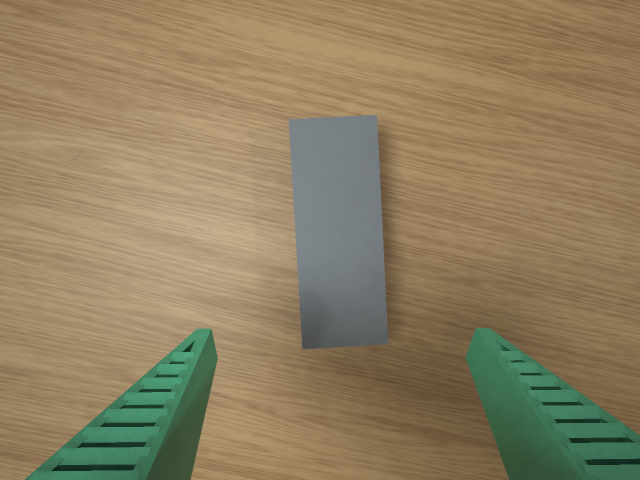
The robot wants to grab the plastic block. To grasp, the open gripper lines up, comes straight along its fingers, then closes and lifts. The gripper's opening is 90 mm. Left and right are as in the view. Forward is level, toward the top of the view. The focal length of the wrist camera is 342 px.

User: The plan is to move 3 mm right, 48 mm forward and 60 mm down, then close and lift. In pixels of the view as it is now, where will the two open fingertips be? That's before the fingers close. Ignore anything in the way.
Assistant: [253, 212] and [425, 213]

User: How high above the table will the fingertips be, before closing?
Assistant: 25 mm

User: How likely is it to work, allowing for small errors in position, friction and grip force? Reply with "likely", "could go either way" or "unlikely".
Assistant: likely

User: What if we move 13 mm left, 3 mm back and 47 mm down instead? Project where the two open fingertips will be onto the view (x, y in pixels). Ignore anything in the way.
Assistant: [215, 315] and [400, 315]

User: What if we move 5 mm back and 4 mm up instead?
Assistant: [211, 363] and [475, 362]

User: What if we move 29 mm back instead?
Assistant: [215, 425] and [468, 423]
